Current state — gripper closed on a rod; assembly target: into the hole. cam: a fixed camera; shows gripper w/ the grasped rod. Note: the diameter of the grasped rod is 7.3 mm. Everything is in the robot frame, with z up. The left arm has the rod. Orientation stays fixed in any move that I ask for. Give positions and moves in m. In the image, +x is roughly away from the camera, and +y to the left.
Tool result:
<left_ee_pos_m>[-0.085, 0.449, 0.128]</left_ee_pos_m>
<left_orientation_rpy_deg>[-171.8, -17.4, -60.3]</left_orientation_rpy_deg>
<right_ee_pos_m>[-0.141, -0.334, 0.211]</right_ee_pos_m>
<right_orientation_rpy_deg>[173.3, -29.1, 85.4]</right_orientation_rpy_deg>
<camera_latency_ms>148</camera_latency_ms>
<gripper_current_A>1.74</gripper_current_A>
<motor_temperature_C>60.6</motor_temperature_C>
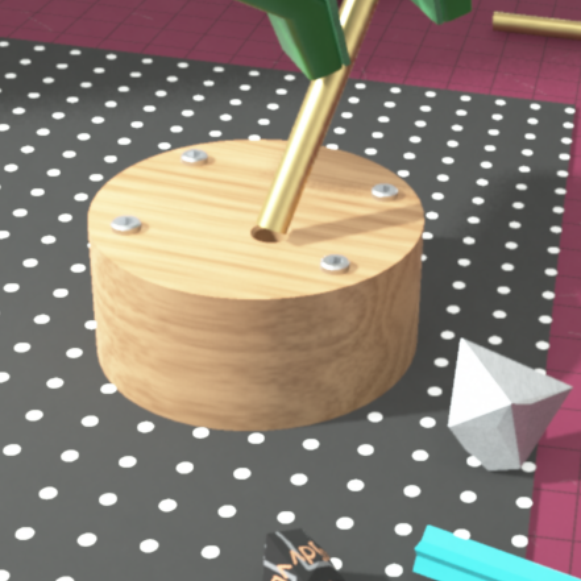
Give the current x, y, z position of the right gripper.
[-0.141, -0.334, 0.211]
